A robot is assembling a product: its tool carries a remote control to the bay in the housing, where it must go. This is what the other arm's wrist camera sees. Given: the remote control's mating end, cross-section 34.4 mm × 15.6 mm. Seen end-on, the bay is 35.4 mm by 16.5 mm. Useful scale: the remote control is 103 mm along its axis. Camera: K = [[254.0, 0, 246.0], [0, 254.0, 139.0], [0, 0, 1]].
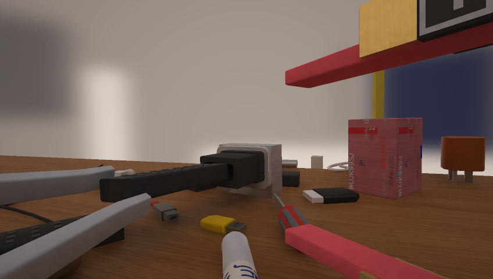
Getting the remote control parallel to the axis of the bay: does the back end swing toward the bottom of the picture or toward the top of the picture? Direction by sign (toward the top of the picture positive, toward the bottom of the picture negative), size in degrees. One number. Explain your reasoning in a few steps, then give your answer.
Tip at (213, 171)
50 mm back along its center line: (176, 178)
If it were straight, that would be at (174, 181)
The difference has a component of 2.2 px toward the top of the picture
At about 1.21 px/mm, that's 2.2 / 1.21 = 1.8 mm
Its back end leans asin(1.8 / 50) = 2° that way, so its tip points toward the bottom of the picture
Answer: -2
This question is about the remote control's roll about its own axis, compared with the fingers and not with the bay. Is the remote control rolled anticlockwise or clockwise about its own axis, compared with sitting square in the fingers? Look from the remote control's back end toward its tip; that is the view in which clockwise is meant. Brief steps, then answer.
Across its tip, its midline runs from (213, 163) to (214, 179)
Square in the fingers, that would run from (215, 164) to (211, 178)
So it's rolled about 26° anticlockwise
Answer: anticlockwise
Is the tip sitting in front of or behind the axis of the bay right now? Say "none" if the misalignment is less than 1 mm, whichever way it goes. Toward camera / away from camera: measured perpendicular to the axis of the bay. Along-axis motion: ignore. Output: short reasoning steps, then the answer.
Tip at (213, 171), bay at (218, 171)
Gap along the axis ≈ 3.8 mm
Pushed straight in, it lands at (216, 170)
Its miss has a component of 1.7 px away from the viewer
Scale that way ≈ 0.76 px/mm
Offset = 1.7 / 0.76 = 2.2 mm
Answer: behind
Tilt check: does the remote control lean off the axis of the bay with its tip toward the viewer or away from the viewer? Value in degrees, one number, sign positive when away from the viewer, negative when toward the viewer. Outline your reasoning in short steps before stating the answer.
If it were straight, the remote control would be seen about 41° from end-on
It's seen about 39° from end-on
Its back end leans 41 - 39 = 2° toward the viewer, so its tip points away from the viewer
Answer: +2
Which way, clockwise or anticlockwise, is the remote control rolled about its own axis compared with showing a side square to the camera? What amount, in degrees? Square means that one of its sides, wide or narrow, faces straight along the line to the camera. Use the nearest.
clockwise, 8°
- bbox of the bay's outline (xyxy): [204, 162, 232, 181]
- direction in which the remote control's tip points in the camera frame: [0.51, -0.01, 0.86]
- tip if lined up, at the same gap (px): (215, 172)
